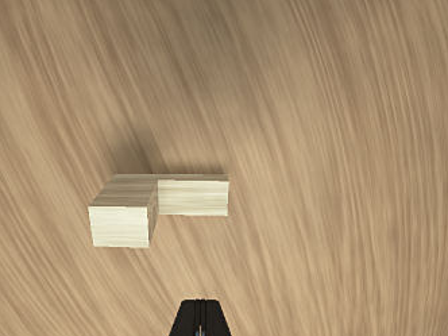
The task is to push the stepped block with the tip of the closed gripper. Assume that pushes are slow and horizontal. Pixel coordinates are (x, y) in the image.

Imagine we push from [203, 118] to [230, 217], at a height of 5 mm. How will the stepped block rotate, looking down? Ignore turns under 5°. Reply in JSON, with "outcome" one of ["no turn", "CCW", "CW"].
{"outcome": "CW"}
